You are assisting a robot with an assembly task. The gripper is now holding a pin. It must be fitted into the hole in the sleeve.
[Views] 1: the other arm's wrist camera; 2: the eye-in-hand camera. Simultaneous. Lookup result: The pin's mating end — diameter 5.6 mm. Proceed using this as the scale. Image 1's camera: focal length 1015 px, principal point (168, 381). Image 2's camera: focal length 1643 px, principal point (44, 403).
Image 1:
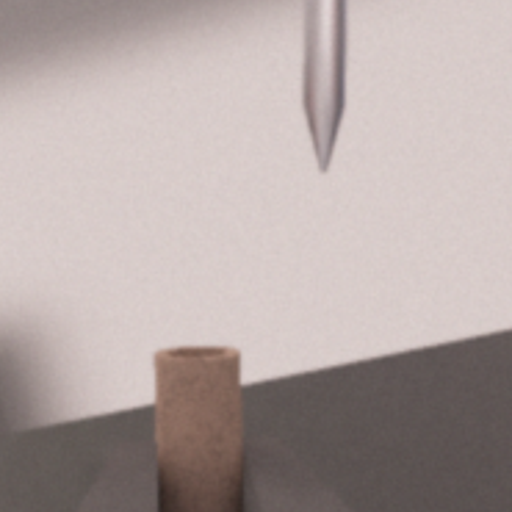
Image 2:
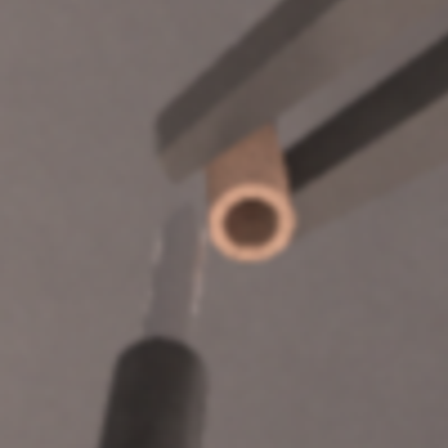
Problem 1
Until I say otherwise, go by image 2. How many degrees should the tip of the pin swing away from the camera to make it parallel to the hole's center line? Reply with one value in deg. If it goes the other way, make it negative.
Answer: 2

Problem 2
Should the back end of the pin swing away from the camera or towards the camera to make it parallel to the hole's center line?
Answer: Towards

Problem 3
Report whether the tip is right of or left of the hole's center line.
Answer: Left

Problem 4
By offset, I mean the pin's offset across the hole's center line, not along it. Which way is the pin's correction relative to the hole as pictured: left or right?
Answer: Right

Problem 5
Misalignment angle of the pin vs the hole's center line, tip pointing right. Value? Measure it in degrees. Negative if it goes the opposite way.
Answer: 6

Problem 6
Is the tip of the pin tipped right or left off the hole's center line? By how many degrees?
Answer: 6 degrees right

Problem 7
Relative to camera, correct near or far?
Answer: Far

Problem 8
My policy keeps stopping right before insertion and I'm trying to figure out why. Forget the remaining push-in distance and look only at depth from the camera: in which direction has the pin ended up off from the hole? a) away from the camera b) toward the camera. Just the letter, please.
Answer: b

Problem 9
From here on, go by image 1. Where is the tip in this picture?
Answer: (323, 172)

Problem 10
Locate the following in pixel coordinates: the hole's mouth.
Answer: (197, 352)

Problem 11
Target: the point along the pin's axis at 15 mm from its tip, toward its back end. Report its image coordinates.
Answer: (324, 53)

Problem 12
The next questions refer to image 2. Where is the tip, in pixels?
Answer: (187, 203)

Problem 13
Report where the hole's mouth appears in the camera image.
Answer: (251, 223)

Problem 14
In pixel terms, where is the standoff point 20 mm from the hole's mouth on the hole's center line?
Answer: (260, 290)

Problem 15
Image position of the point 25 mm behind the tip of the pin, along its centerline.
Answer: (171, 305)

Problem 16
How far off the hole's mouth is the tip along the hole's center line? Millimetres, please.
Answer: 23 mm

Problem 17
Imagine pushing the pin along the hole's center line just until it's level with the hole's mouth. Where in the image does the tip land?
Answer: (182, 131)

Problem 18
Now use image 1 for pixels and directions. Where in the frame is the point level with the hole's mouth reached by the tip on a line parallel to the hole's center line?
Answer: (324, 348)
